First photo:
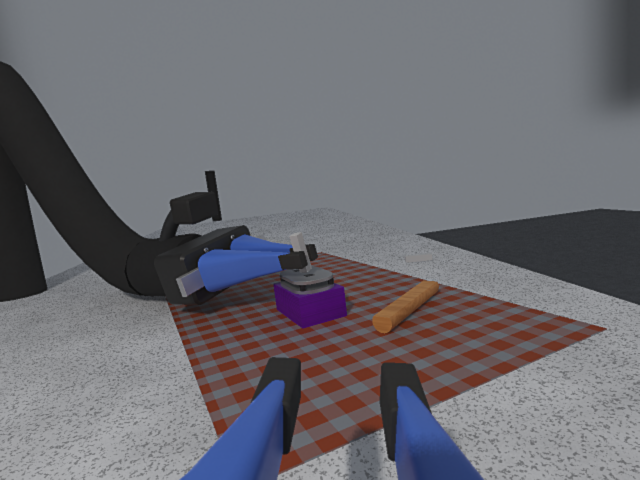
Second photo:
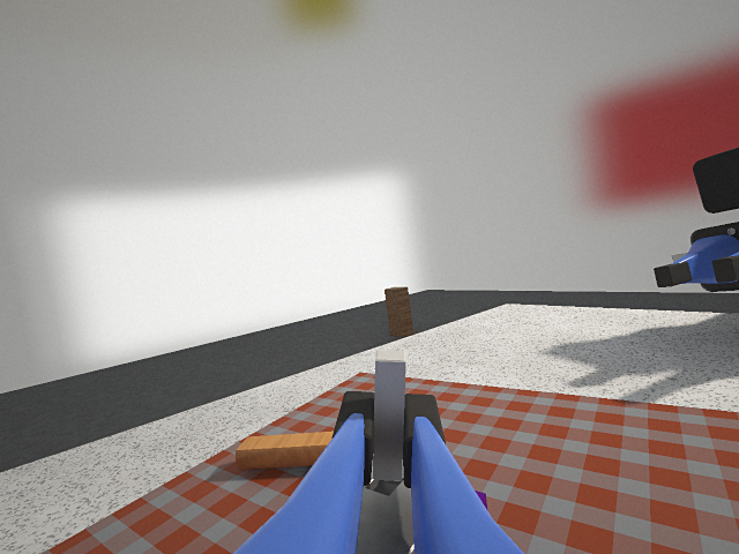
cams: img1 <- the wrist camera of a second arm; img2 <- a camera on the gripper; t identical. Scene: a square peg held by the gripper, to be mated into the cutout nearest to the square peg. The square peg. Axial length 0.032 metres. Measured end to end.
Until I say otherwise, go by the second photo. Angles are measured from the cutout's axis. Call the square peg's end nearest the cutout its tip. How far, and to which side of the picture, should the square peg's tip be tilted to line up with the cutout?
8° to the right
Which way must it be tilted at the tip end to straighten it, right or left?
right
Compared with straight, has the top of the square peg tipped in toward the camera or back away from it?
It has tipped 5 degrees in toward the camera.
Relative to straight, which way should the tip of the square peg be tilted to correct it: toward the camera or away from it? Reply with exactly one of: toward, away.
toward
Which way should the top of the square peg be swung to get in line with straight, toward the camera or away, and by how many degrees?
Away from the camera, 5°
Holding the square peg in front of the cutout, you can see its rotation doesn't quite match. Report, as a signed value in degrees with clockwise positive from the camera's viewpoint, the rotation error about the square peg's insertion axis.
-32 degrees
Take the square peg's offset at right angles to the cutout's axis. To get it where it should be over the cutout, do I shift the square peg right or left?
left
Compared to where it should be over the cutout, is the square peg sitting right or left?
right
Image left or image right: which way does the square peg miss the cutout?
Image right
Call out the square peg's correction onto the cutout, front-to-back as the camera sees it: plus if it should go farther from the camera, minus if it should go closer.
+2 mm
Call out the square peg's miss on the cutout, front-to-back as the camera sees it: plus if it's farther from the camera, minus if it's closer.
-2 mm
